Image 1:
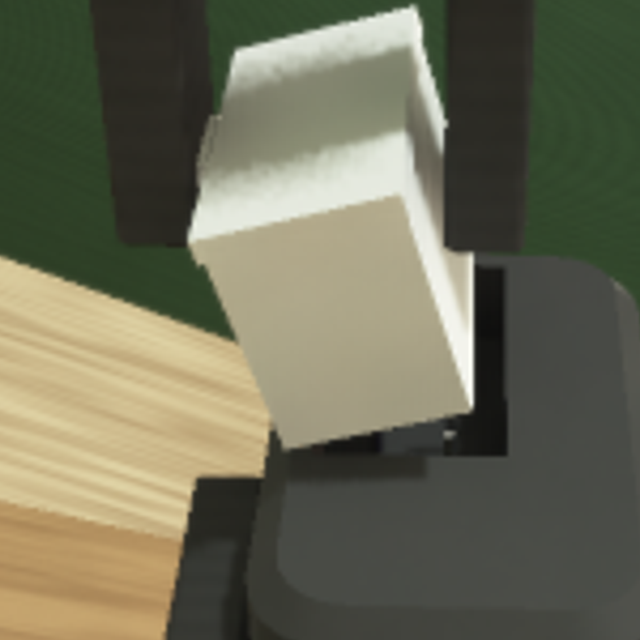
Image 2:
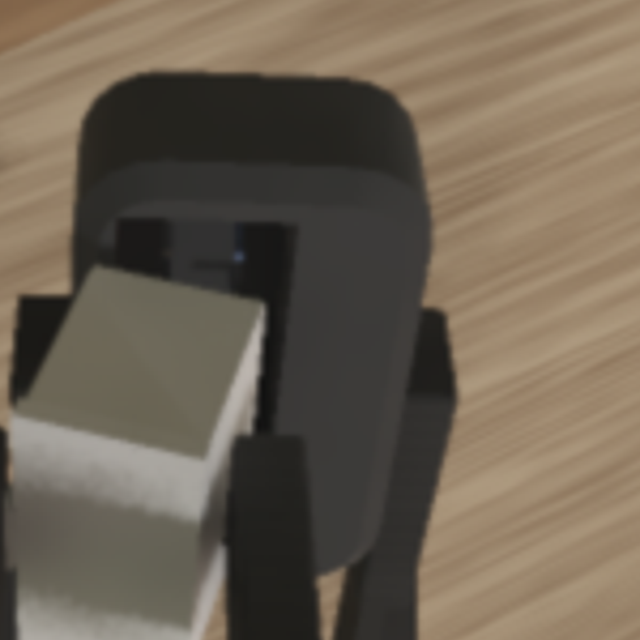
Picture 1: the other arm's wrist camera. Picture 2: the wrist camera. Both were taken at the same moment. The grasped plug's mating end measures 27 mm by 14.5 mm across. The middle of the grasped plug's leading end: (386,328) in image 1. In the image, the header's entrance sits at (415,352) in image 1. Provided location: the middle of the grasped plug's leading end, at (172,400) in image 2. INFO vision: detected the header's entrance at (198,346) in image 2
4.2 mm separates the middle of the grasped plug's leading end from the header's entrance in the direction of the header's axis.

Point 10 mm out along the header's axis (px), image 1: (415,248)
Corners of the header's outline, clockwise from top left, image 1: (335,262), (505,266), (507,457), (310,453)
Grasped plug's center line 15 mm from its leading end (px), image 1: (329,168)
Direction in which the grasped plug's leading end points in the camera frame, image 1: [0.26, 0.74, 0.62]
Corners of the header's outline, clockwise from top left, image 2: (116,216), (299,223), (270,460), (109,454)
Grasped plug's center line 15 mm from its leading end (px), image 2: (121,522)
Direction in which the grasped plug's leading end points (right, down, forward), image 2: [0.28, -0.67, 0.69]
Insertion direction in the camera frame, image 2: [0.00, -0.69, 0.72]
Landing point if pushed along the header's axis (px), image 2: (172,368)
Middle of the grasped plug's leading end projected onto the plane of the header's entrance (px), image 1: (387,370)

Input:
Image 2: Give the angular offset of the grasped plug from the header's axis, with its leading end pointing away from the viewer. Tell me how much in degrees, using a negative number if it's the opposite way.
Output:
0

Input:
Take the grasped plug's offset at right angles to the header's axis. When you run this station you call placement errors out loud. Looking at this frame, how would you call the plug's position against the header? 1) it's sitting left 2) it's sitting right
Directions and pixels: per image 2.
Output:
1

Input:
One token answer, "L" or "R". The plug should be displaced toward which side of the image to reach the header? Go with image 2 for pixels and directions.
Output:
R

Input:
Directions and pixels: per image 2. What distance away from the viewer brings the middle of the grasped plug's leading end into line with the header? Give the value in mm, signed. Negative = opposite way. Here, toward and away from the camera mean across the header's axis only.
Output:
-3
